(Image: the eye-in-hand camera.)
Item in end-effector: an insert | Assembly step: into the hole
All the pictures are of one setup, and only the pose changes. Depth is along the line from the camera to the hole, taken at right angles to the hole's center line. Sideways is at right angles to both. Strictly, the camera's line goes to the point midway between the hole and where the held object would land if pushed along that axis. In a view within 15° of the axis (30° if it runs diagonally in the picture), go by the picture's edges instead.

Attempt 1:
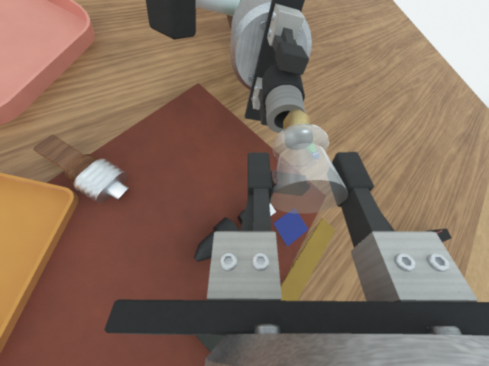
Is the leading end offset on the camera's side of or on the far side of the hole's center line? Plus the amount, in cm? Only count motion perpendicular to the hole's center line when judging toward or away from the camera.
0.8 cm to the camera's side

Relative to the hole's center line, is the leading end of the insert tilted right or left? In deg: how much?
0.6° right

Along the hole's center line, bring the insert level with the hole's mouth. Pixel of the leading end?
[293, 106]

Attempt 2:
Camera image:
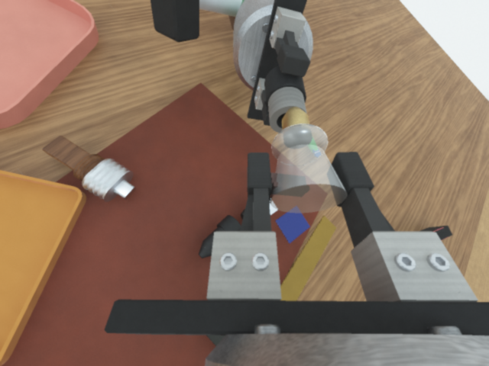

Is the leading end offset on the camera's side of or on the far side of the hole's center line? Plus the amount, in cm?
1.3 cm to the camera's side

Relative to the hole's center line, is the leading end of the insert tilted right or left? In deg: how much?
0.0°

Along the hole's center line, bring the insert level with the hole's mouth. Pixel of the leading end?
[291, 100]

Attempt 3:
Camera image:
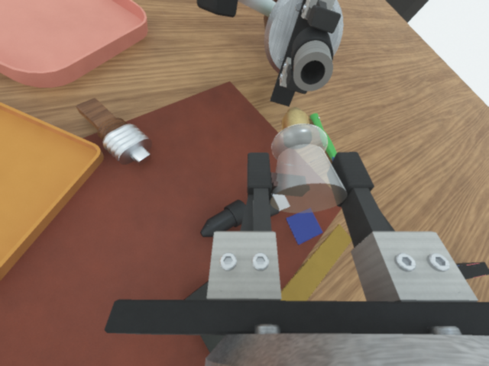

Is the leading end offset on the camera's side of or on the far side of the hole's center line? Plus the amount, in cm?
0.2 cm to the far side

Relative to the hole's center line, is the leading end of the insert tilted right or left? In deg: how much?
6.6° left

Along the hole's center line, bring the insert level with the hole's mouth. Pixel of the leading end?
[294, 80]

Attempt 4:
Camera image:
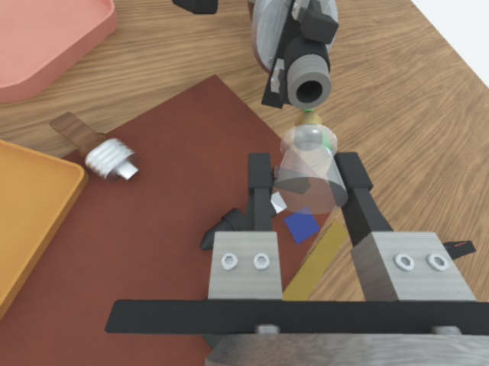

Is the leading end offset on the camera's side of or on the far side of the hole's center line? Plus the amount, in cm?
0.4 cm to the far side

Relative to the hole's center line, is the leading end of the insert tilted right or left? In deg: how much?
4.8° right

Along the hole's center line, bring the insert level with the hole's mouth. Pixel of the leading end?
[306, 99]

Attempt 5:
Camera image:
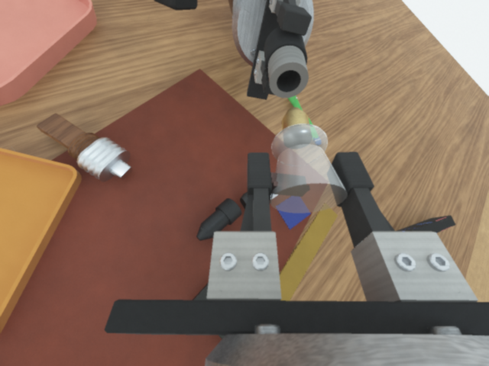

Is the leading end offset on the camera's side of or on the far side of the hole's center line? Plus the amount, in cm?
0.0 cm

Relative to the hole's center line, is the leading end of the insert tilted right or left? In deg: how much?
0.0°

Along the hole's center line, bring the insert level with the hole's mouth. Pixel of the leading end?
[288, 81]

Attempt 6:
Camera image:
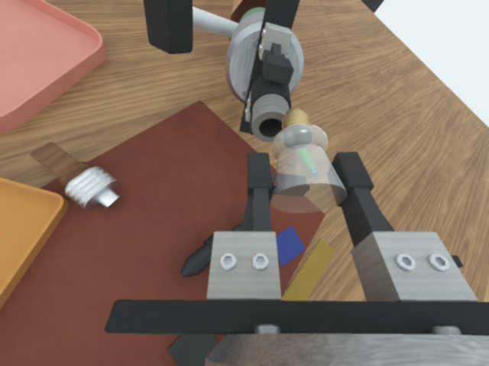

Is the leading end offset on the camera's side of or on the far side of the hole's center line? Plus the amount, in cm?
0.9 cm to the camera's side

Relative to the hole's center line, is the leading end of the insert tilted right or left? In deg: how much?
1.3° left

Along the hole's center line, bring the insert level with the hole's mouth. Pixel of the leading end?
[293, 110]

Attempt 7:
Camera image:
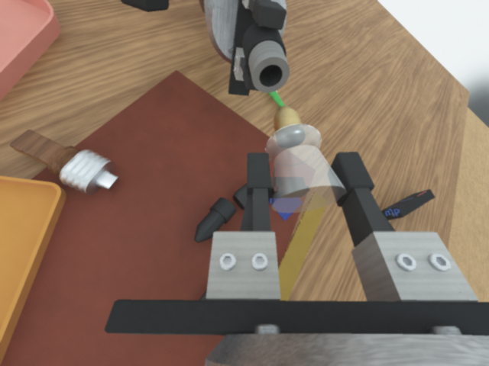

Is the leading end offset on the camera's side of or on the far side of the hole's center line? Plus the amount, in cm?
0.1 cm to the camera's side

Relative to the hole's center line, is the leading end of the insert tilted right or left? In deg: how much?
1.0° right

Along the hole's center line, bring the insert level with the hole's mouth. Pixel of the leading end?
[272, 73]

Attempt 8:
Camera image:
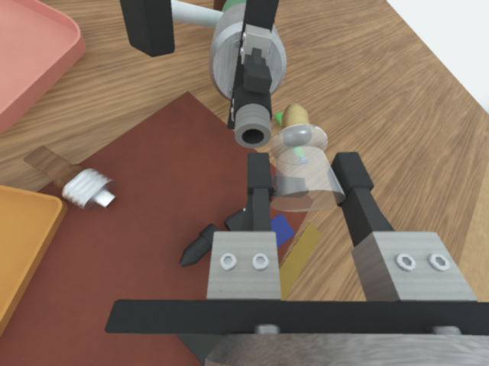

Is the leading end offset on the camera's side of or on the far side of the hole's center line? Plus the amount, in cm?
1.8 cm to the camera's side

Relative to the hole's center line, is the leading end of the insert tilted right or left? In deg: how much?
0.3° left

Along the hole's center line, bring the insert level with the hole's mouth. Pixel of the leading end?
[292, 105]
